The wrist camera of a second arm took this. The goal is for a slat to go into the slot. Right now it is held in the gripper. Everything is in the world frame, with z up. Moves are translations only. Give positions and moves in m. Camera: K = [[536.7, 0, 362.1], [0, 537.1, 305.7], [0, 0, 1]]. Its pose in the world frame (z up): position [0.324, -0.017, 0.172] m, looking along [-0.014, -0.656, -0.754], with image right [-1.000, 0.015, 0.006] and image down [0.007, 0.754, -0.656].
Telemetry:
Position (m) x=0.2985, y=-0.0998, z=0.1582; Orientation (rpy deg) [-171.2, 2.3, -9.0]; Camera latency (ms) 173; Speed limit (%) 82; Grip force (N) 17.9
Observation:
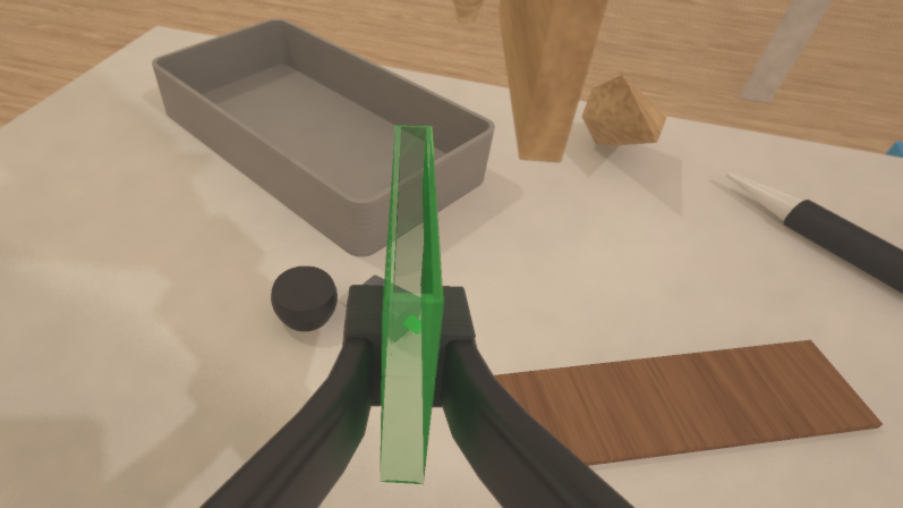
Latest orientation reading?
[-171.2, 2.3, -9.0]
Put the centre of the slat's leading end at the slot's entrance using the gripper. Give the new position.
x=0.3130, y=-0.1004, z=0.1351
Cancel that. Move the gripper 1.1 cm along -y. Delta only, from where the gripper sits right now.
x=0.0000, y=-0.0110, z=0.0000
